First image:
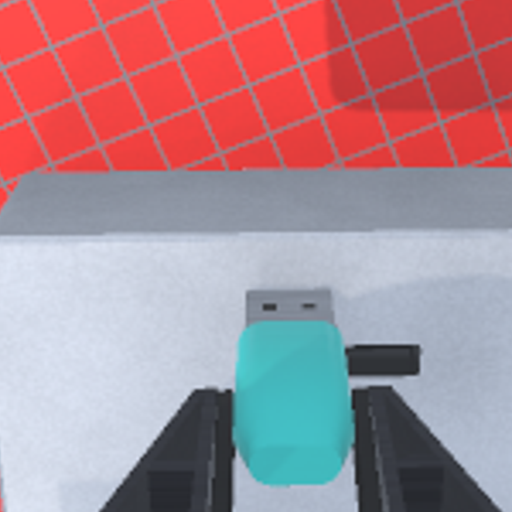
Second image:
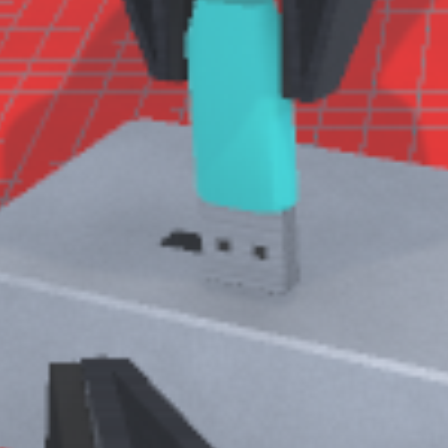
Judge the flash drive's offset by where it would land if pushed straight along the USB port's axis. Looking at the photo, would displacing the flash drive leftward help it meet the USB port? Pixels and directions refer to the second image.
Yes
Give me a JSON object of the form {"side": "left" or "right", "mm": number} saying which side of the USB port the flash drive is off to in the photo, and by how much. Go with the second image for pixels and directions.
{"side": "right", "mm": 5.9}
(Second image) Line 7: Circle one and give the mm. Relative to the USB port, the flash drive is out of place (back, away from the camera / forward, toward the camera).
Forward, toward the camera, 15.6 mm
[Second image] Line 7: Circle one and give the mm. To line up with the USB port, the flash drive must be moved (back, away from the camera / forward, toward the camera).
Back, away from the camera, 15.6 mm
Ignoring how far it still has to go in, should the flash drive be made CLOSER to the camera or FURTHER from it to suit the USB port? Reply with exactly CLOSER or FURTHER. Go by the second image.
FURTHER
